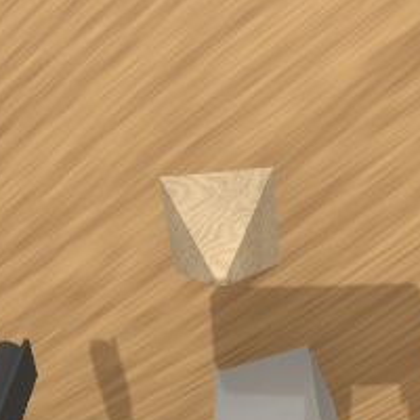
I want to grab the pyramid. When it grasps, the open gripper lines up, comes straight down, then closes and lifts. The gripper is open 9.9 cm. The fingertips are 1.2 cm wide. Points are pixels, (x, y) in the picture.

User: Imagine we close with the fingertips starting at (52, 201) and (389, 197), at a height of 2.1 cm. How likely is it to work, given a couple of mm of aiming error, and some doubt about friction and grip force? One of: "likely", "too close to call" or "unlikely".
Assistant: unlikely
